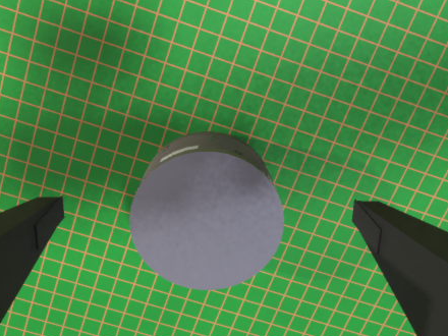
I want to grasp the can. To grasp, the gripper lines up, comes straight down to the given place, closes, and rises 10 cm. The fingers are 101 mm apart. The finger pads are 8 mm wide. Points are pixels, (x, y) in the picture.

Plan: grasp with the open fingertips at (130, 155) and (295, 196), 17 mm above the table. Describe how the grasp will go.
It's held firmly, and lifts cleanly.
